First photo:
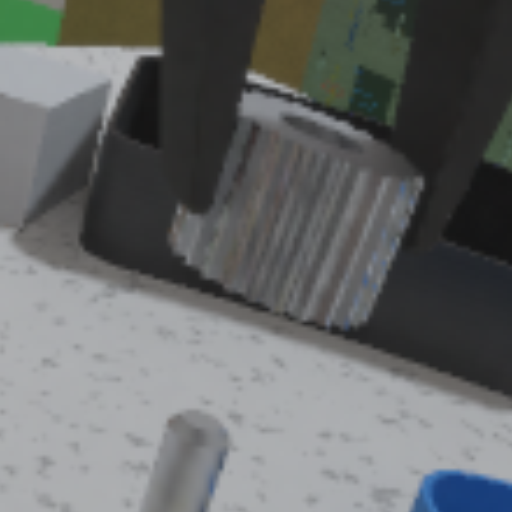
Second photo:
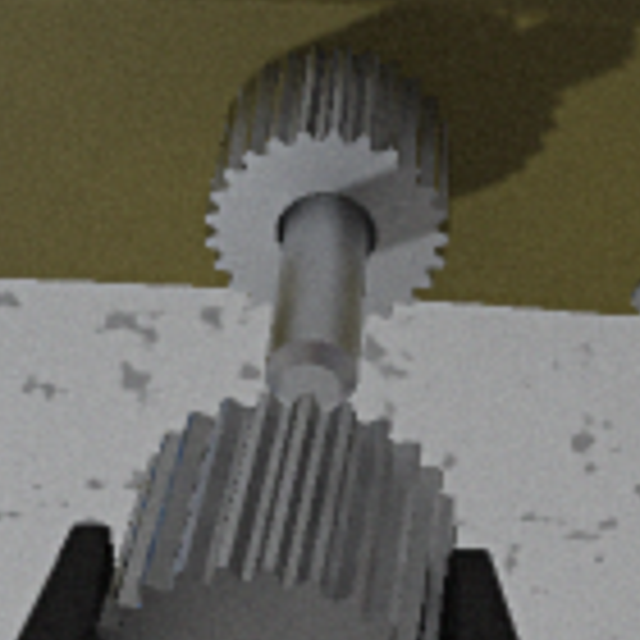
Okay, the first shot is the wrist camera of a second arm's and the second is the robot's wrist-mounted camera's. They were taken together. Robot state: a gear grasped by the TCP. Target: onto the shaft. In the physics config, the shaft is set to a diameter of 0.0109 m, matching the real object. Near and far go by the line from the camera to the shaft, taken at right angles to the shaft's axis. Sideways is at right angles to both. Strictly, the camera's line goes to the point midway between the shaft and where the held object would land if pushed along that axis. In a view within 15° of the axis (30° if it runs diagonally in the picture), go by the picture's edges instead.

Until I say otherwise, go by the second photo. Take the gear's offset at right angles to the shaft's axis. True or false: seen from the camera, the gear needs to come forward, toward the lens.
False

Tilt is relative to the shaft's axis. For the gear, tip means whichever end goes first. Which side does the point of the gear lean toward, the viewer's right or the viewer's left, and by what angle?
The viewer's right, 4°

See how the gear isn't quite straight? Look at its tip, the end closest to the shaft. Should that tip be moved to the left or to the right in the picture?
Left

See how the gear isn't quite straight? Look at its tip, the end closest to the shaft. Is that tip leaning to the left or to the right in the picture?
Right
